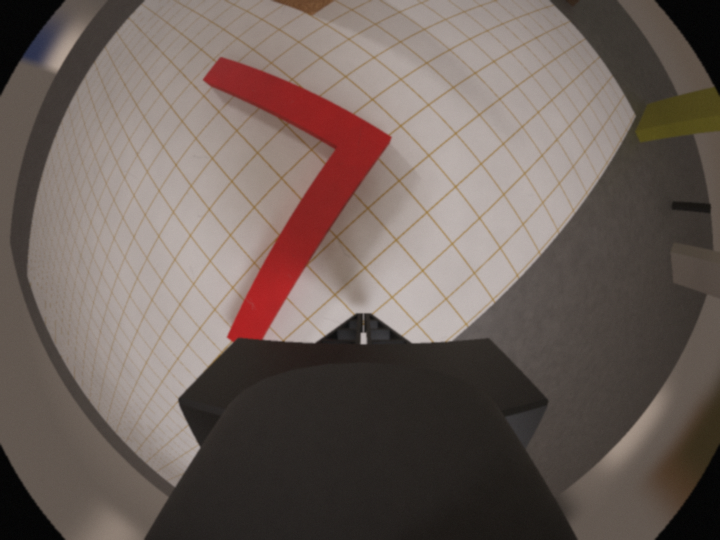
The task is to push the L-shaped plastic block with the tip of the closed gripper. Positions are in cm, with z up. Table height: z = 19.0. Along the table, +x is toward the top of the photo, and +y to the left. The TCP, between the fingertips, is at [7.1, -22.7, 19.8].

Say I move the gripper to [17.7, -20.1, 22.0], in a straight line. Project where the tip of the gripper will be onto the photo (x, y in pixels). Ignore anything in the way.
[312, 132]

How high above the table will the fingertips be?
3.0 cm

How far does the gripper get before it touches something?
All the way

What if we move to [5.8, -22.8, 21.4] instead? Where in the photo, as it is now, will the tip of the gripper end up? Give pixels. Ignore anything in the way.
[365, 345]
